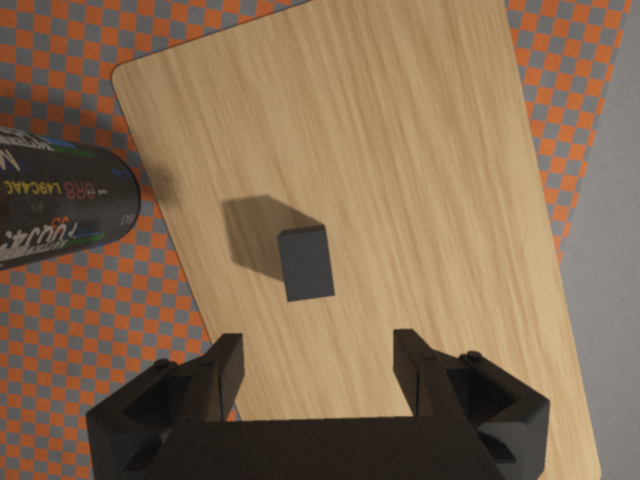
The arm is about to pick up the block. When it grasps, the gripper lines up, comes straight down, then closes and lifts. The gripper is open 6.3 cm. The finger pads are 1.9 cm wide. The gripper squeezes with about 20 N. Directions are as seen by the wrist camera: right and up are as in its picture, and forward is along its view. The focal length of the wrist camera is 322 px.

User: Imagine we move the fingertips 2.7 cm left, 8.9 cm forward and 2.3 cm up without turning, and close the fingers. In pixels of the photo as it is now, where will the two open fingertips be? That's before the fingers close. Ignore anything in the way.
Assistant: (235, 275) and (325, 273)

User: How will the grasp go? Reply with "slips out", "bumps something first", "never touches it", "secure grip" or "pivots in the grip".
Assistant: bumps something first
